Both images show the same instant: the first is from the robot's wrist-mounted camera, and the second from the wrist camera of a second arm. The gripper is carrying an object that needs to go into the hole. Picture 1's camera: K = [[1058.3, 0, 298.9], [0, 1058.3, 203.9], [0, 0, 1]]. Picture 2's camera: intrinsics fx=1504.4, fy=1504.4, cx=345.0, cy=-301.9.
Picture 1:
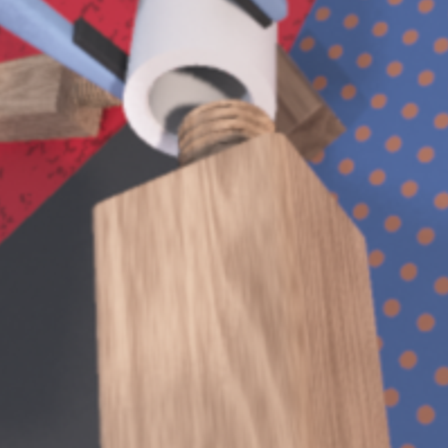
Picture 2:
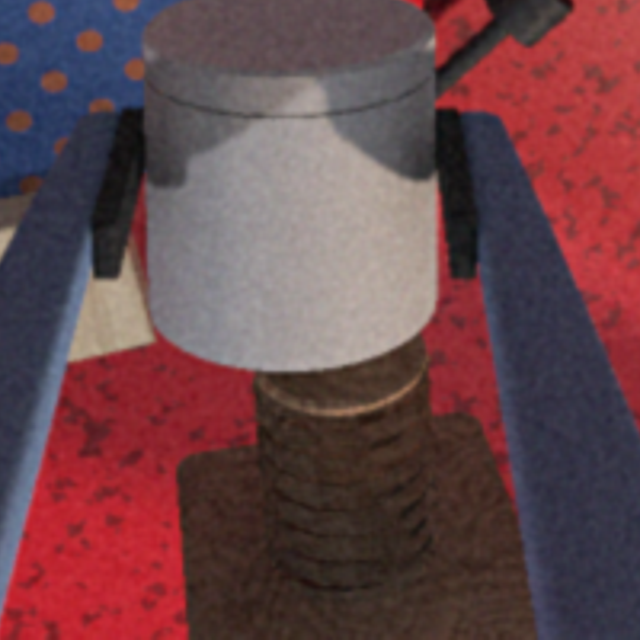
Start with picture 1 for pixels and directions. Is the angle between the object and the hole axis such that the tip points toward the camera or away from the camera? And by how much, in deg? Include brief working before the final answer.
If it were straight, the object would be seen about 44° from end-on
It's seen about 47° from end-on
Its rear end leans 47 - 44 = 3° away from the camera, so its tip points toward the camera
So: 3° toward
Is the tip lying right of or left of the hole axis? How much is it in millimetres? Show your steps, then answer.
Tip at (226, 132), hole at (199, 106)
Gap along the axis ≈ 6.3 mm
Pushed straight in, it lands at (228, 105)
Its miss has a component of 28.1 px right
Scale that way ≈ 6.16 px/mm
Offset = 28.1 / 6.16 = 4.6 mm
So: 4.6 mm right
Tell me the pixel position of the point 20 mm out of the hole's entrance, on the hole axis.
(192, 197)
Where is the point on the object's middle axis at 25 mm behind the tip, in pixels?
(236, 258)
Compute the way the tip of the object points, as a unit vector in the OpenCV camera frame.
[-0.10, -0.77, 0.63]
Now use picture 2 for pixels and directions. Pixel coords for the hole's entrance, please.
(293, 294)
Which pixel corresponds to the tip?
(339, 348)
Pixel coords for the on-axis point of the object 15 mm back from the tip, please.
(349, 499)
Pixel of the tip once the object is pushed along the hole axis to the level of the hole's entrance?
(338, 280)
